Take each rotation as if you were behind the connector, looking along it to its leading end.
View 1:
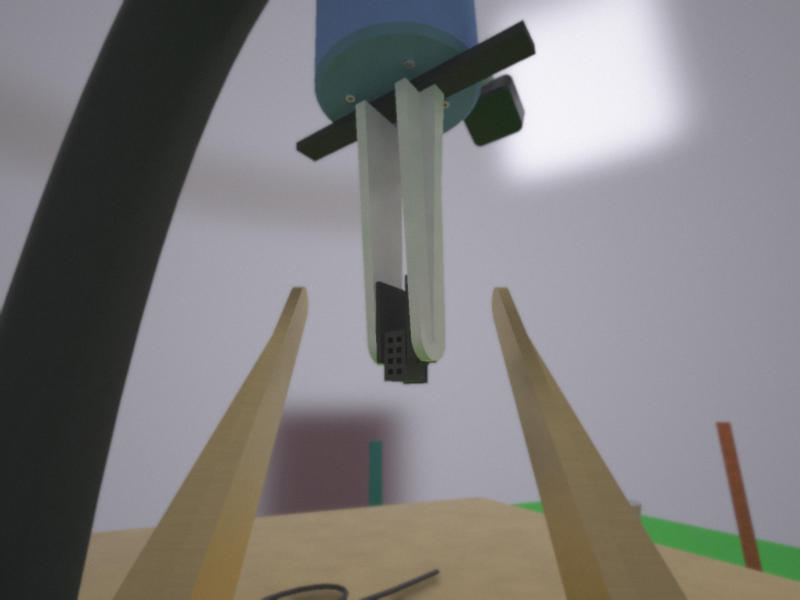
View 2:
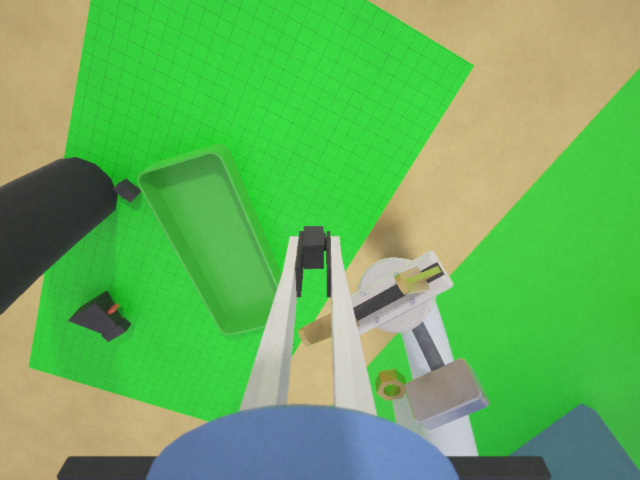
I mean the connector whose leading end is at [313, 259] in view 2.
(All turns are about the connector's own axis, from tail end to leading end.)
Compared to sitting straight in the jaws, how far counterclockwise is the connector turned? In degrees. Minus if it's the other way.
1
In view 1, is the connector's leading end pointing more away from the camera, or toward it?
toward
